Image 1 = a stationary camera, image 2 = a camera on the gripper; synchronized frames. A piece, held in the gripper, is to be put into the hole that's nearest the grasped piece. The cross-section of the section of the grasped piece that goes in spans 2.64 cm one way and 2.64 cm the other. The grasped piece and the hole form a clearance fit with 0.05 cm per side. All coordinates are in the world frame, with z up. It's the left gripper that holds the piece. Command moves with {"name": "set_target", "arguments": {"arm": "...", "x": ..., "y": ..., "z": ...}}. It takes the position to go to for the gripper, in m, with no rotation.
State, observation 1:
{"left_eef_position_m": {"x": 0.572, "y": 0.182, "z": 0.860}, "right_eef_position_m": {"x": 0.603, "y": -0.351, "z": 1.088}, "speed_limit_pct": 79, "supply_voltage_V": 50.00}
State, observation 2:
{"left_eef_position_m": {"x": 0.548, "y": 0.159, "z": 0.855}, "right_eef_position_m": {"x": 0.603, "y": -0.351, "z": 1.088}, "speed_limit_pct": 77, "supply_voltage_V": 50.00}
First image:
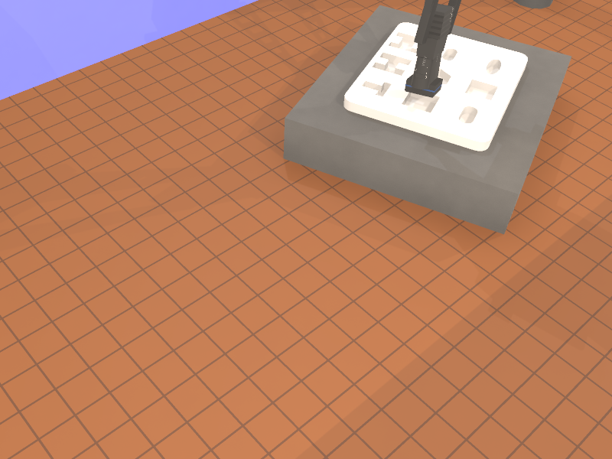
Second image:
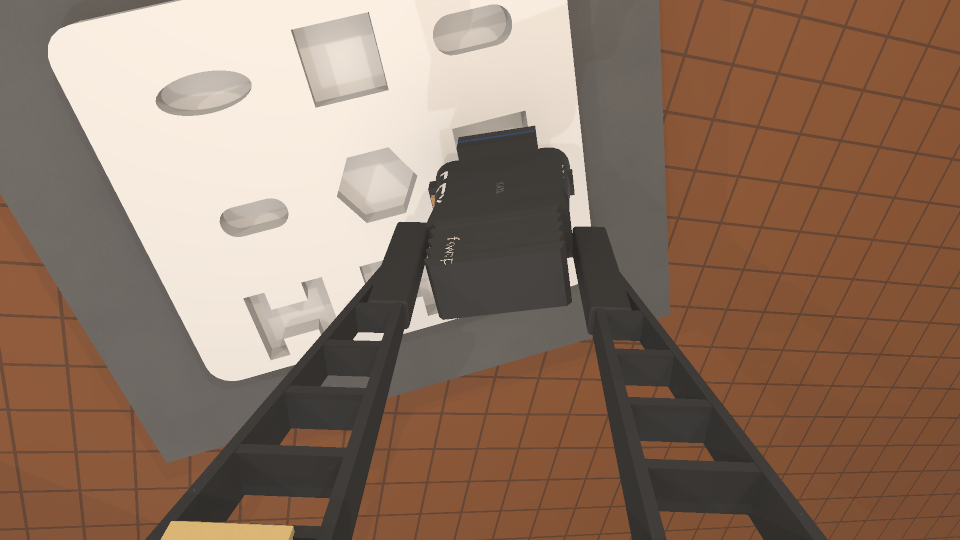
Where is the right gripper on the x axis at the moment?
0.603
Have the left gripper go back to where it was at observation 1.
{"name": "set_target", "arguments": {"arm": "left", "x": 0.572, "y": 0.182, "z": 0.860}}
